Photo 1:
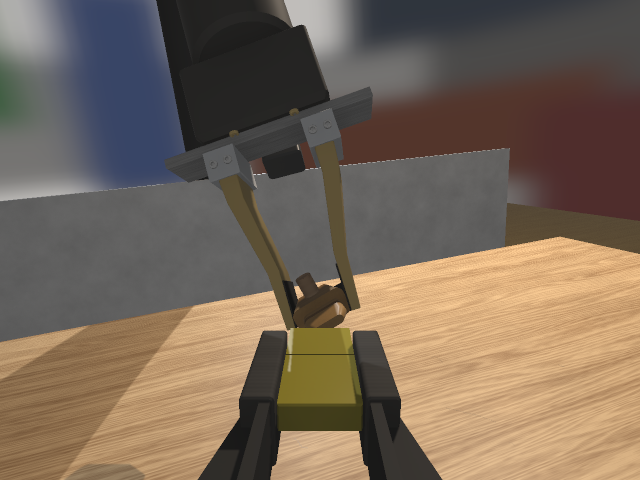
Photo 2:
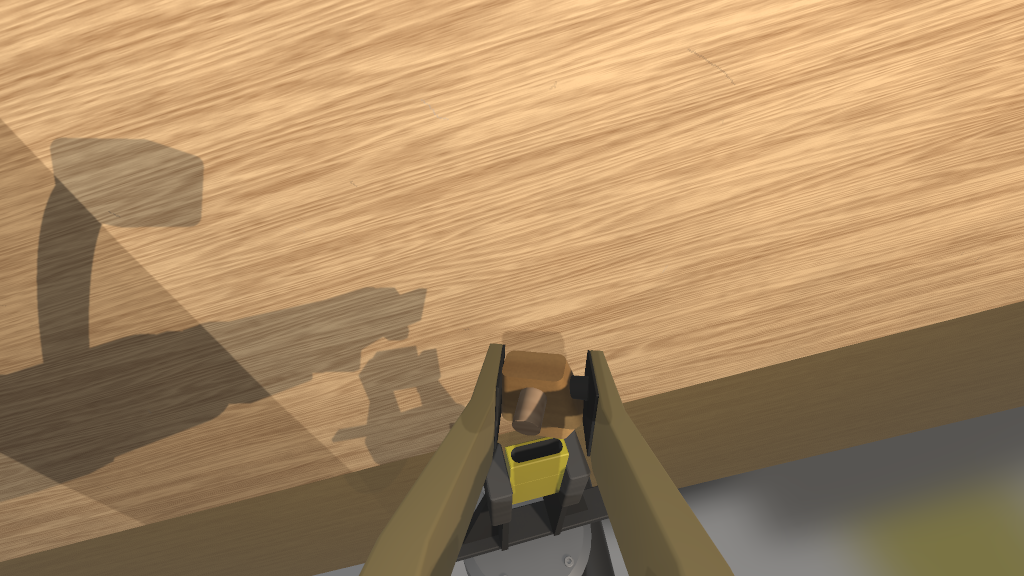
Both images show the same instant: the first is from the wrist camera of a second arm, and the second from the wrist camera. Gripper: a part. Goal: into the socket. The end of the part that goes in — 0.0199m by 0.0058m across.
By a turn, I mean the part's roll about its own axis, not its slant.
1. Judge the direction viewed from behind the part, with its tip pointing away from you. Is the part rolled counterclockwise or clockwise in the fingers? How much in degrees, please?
clockwise, 10 degrees

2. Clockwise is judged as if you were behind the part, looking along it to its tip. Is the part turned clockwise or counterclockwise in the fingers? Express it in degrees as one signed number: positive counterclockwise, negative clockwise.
-10

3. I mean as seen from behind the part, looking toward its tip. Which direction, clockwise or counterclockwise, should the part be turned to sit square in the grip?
counterclockwise

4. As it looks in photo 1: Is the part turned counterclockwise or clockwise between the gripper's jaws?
counterclockwise

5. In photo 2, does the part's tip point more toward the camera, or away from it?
away
